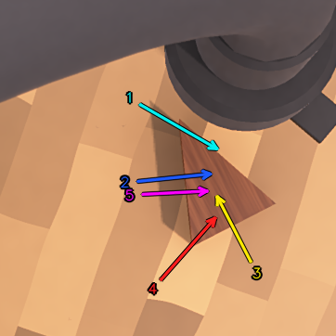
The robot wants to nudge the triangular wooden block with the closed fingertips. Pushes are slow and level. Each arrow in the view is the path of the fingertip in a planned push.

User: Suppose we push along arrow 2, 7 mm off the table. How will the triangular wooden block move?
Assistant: It slides, and turns clockwise by about 30° (seen from above).
